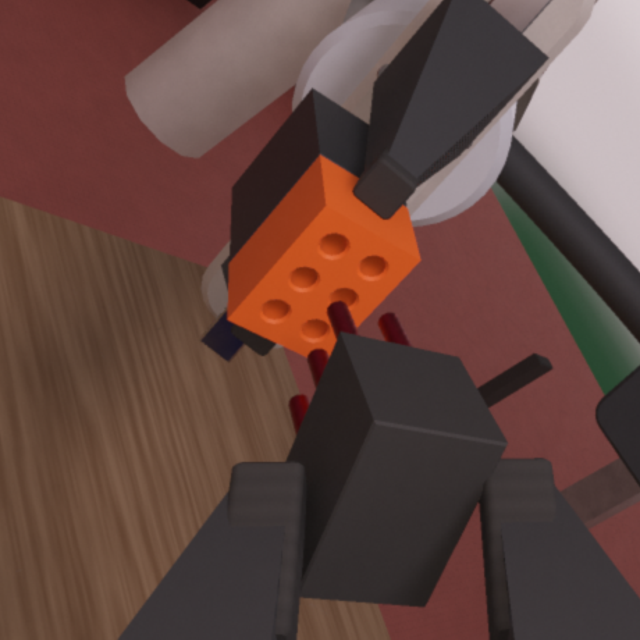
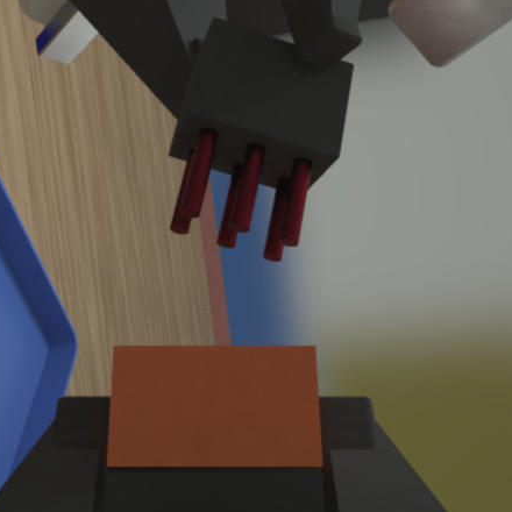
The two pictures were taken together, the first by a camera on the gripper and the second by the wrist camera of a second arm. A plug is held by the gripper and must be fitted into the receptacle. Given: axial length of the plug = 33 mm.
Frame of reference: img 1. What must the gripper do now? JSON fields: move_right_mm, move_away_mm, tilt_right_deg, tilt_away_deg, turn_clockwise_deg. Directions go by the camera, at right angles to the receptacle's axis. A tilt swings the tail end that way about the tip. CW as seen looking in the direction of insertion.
{"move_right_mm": -1.8, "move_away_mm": 2.2, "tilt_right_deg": -8, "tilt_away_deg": 9, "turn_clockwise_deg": 15}
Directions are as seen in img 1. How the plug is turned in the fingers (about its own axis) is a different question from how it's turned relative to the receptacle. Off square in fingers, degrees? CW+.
+23°
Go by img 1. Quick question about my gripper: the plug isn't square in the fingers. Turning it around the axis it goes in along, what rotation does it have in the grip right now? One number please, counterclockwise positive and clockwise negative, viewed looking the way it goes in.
-23°
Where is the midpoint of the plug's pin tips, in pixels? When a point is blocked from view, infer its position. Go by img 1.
(343, 362)
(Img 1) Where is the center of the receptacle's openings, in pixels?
(323, 290)
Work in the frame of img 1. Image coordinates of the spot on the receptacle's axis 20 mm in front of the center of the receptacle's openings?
(332, 375)
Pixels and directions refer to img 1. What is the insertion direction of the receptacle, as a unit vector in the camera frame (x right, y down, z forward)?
[-0.16, -0.56, 0.81]
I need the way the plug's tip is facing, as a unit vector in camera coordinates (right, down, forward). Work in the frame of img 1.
[-0.29, -0.41, 0.86]
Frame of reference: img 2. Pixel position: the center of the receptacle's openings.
(214, 361)
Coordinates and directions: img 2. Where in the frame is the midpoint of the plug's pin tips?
(232, 236)
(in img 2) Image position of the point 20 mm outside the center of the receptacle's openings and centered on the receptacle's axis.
(214, 235)
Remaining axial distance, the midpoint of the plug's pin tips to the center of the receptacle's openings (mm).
19.8 mm
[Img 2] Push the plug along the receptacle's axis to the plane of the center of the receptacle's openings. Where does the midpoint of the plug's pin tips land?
(233, 362)
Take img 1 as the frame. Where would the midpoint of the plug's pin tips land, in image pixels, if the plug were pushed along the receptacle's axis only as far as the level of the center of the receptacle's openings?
(333, 278)
